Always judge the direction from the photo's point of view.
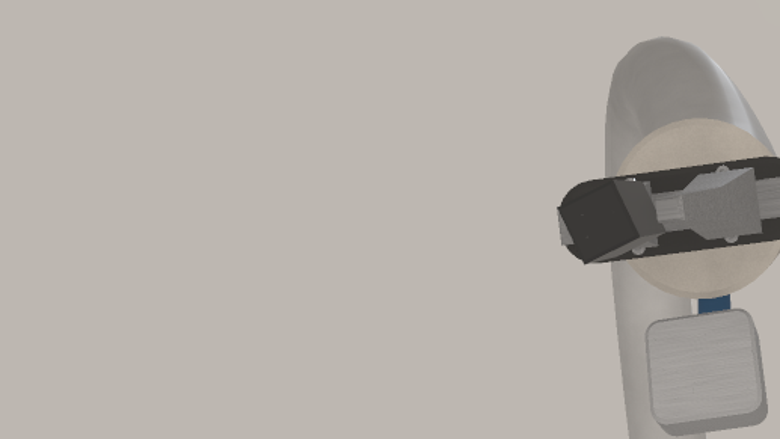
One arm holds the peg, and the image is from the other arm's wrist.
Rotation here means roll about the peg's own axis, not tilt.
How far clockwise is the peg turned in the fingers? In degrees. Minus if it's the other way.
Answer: -18
